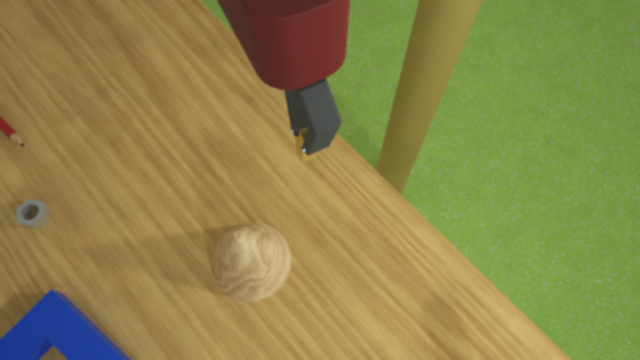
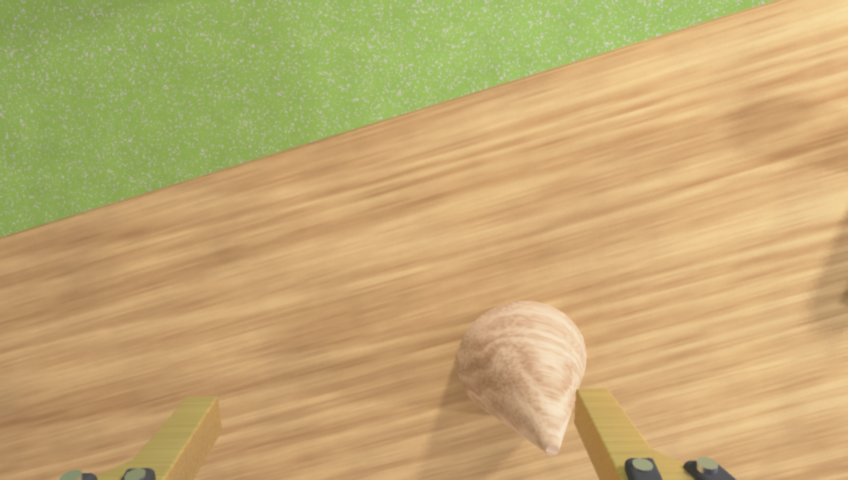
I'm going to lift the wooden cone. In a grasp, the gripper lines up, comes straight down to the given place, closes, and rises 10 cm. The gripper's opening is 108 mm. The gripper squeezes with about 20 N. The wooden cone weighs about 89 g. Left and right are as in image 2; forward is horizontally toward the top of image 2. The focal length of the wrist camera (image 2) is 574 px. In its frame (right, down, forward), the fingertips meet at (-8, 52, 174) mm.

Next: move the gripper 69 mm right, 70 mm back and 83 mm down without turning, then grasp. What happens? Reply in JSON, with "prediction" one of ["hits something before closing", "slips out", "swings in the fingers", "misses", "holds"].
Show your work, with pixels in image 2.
Open fingertips: (438, 445) and (665, 440)
Their height above the table: 76 mm
Way in: clear.
The fingers overlap it by 10 mm from their tips.
Width at the pads: 14 mm
Once gripped, the pads press on it about 25° from head-on.
Weight: about 89 g
Center of mass: (528, 380), 2 mm horizontally from the middle of where it's gripped
The pads can hold that.
Answer: {"prediction": "holds"}
